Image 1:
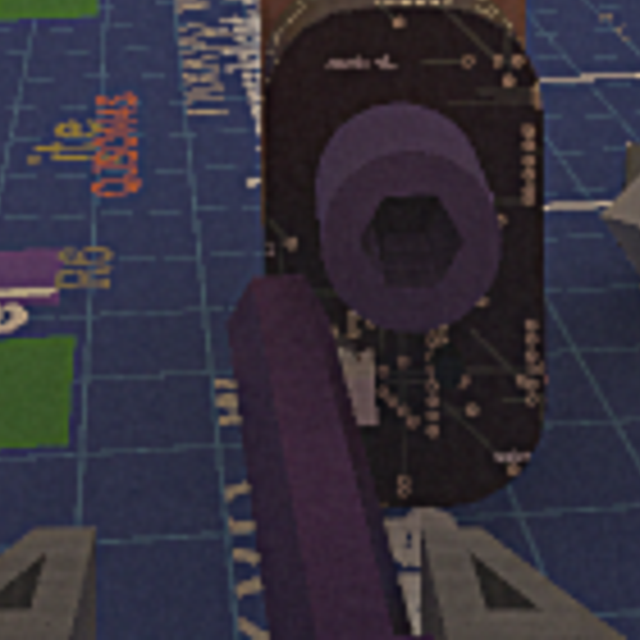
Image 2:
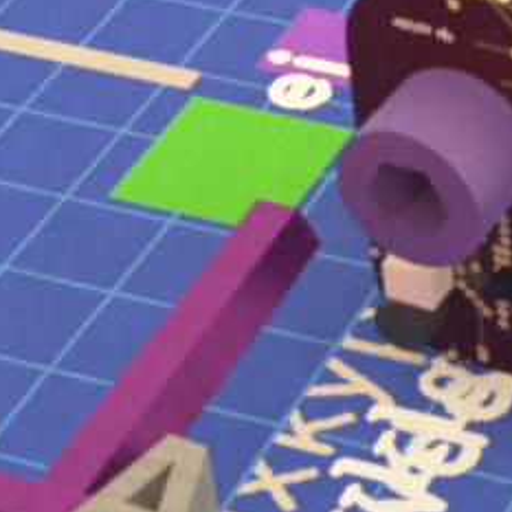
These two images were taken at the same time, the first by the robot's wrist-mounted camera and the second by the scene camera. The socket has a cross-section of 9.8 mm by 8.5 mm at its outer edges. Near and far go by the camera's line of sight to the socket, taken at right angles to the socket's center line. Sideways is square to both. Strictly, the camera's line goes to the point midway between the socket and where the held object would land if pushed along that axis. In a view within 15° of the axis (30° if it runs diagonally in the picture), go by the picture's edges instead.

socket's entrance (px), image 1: [411, 241]
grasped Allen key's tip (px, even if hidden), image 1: [277, 317]
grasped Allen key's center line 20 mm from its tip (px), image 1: [304, 452]
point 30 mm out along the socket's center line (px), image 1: [454, 433]
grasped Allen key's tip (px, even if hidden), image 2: [283, 230]
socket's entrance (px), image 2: [407, 200]
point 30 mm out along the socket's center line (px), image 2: [251, 378]
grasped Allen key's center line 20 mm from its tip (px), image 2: [193, 350]
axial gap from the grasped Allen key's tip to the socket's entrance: 5 mm
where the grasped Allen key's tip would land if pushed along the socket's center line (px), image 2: [306, 205]
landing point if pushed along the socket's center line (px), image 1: [276, 291]
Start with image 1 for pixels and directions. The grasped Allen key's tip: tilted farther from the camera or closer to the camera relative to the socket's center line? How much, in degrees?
1 deg closer
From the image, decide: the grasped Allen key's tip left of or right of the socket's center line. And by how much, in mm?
13 mm left
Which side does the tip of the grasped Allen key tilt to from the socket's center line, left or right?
left
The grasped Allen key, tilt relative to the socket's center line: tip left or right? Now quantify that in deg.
5 deg left
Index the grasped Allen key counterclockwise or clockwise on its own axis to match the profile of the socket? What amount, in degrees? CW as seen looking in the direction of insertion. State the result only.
1 deg counterclockwise
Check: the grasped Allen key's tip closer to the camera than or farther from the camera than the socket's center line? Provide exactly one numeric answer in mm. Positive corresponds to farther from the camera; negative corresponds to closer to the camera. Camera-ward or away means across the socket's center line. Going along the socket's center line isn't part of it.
+3
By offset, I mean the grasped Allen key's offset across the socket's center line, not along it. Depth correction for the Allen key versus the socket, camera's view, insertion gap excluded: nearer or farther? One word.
nearer
